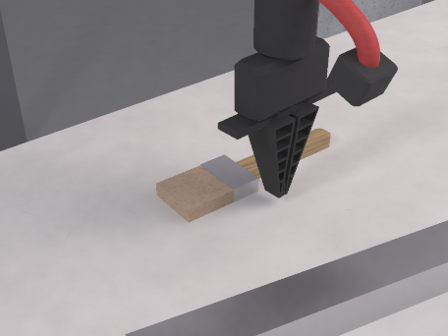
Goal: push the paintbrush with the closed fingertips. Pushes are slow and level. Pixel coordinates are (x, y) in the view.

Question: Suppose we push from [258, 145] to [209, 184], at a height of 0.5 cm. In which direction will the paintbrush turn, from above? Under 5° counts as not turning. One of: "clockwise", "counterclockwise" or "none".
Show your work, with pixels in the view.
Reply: In the view, it goes mostly left.
The center of mass is at [239, 173].
The push's line passes above the center of mass.
Pushing left, above the center of mass, turns it counterclockwise.
Answer: counterclockwise
